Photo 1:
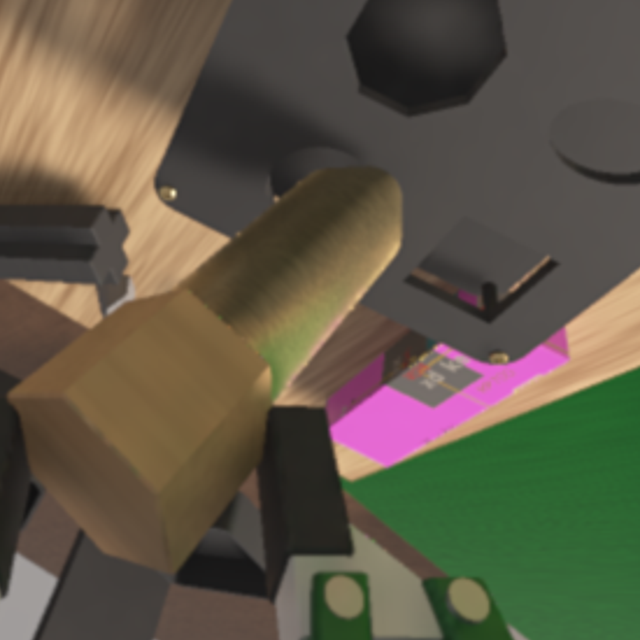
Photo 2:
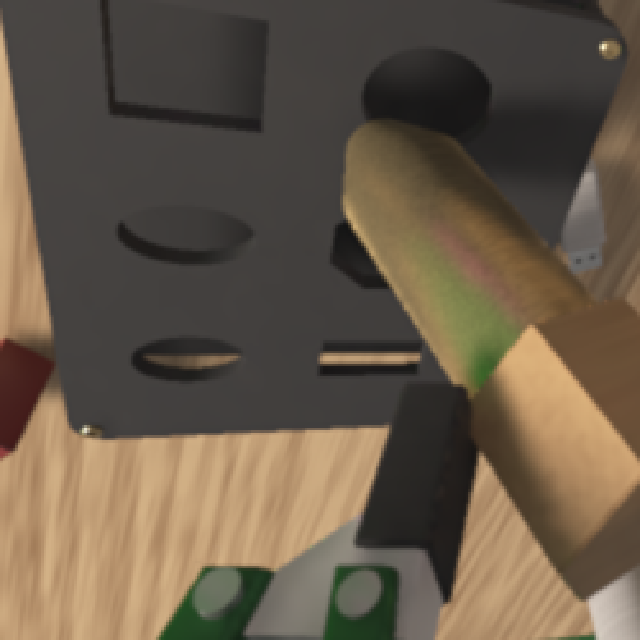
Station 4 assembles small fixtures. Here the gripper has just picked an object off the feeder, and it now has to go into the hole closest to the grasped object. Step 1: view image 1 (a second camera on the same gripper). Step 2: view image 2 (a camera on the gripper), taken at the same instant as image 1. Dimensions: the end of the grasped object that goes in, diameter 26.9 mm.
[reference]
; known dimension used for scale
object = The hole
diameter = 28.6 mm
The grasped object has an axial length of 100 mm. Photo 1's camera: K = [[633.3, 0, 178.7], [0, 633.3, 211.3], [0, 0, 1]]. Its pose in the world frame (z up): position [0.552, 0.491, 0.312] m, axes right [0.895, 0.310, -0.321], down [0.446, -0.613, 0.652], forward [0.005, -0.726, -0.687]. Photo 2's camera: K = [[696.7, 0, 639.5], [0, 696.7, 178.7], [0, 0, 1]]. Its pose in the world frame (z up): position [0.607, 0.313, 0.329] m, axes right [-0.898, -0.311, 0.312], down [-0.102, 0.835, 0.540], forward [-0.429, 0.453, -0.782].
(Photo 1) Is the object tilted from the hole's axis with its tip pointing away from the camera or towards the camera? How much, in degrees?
away, 3°

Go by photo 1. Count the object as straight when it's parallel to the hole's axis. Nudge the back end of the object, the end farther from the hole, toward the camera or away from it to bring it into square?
Away from it

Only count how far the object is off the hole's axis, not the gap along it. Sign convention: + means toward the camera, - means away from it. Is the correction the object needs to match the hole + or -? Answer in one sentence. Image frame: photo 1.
The correction is -.

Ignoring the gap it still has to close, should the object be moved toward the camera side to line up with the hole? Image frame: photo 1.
No

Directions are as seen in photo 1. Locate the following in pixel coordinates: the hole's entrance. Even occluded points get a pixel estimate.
(320, 194)

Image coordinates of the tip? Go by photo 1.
(373, 191)

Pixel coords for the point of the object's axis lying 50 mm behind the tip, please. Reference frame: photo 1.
(265, 299)

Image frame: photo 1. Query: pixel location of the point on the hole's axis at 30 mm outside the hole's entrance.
(305, 268)

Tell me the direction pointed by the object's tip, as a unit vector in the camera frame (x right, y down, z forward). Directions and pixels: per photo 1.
[0.62, -0.44, 0.65]

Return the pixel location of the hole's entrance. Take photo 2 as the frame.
(429, 103)

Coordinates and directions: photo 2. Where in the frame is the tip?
(378, 146)

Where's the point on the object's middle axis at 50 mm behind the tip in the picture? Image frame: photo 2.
(487, 289)

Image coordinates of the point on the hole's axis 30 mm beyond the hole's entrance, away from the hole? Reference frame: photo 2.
(438, 189)

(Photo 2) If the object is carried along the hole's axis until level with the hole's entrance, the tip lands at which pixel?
(378, 135)

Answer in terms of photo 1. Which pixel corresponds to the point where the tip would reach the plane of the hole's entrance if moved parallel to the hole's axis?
(374, 182)
